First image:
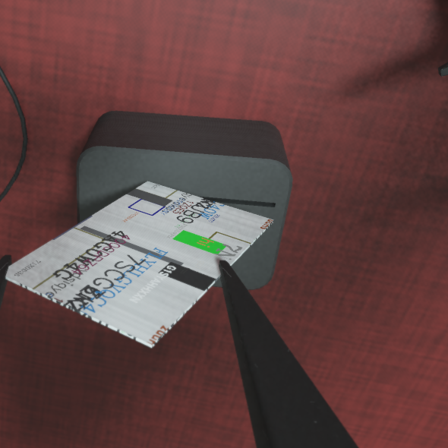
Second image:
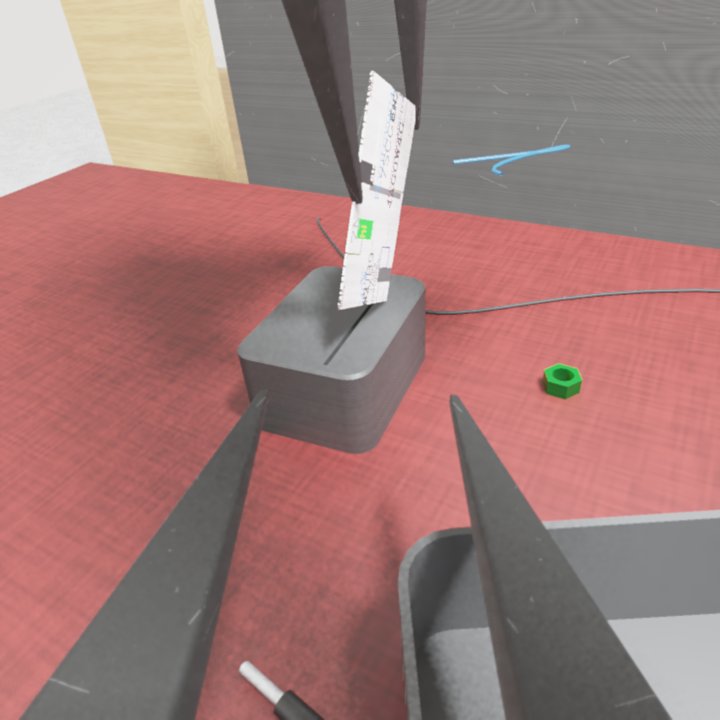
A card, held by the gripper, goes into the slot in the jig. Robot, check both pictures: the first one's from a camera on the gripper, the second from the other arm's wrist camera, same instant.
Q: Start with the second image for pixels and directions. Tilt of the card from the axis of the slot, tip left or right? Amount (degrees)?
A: 13° left
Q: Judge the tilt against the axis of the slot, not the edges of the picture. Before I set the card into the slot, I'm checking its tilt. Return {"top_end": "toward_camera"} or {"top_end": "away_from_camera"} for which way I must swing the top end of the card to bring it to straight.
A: {"top_end": "toward_camera"}
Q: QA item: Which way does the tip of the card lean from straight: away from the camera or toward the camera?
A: The tip leans 23° toward the camera.
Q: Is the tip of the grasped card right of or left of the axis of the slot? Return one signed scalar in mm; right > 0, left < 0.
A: 6.6
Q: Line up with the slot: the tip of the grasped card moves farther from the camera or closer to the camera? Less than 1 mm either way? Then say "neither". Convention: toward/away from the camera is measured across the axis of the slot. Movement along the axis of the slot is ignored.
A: Farther
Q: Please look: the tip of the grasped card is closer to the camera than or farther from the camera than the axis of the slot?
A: Closer
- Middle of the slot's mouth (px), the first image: [207, 199]
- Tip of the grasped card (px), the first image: [207, 200]
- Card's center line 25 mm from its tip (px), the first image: [175, 224]
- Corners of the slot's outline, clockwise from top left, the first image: [142, 191], [274, 202], [274, 207], [141, 195]
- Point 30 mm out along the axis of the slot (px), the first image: [206, 237]
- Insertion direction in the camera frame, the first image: [0.15, -0.52, 0.84]
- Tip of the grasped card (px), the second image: [364, 304]
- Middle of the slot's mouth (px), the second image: [351, 329]
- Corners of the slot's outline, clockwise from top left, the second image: [372, 299], [376, 300], [327, 364], [323, 364]
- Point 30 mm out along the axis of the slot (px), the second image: [345, 270]
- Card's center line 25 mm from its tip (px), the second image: [373, 246]
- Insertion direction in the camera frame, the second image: [0.08, 0.79, 0.60]
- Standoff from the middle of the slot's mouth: 14.0 mm
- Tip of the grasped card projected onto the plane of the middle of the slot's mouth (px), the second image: [366, 331]
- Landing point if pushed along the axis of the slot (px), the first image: [207, 184]
